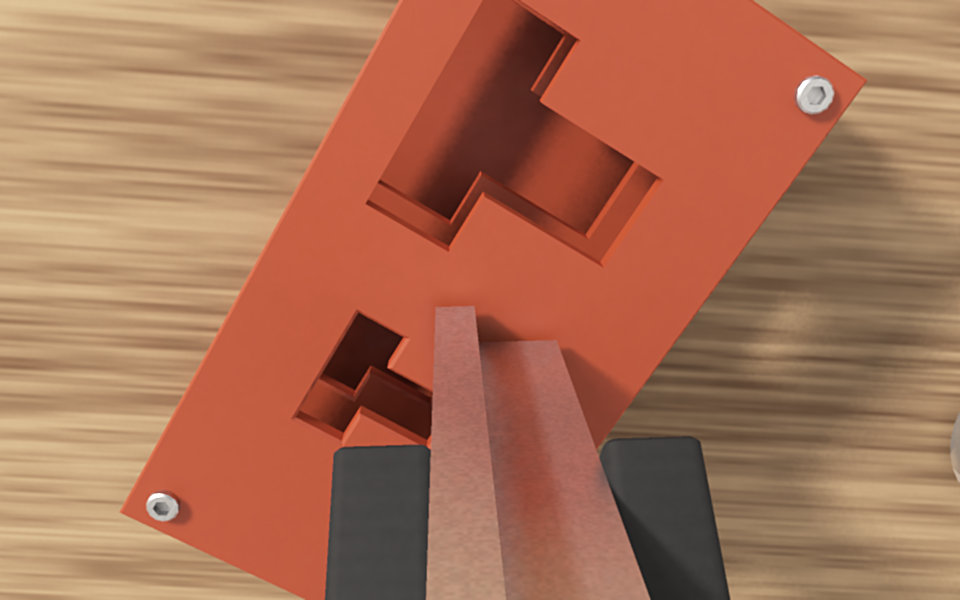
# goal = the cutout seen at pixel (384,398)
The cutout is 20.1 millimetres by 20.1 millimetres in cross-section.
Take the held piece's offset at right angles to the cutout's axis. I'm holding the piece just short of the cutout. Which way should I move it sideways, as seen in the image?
Left.
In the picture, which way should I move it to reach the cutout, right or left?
left
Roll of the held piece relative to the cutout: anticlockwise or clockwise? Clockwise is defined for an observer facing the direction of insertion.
anticlockwise
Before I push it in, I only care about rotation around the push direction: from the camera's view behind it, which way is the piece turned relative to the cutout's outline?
Counterclockwise
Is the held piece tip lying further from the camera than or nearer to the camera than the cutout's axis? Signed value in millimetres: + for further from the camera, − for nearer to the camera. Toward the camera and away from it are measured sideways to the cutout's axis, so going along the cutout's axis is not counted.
-7.7
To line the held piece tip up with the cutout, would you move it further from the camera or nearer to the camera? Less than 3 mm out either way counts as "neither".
further
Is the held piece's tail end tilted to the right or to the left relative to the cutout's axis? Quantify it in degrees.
1° right
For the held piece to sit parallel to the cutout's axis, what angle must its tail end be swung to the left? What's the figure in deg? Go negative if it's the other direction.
1
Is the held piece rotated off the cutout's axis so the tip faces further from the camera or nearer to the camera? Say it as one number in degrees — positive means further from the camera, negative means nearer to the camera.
2
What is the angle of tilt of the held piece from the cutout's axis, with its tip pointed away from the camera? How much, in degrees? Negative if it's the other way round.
2
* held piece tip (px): [497, 362]
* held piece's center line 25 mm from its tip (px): [509, 439]
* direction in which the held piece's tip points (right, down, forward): [-0.04, -0.30, 0.95]
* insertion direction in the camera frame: [-0.02, -0.33, 0.94]
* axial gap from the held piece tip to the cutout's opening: 2.0 mm
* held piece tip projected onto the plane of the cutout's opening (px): [496, 356]
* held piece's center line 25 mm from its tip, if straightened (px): [505, 445]
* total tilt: 2°
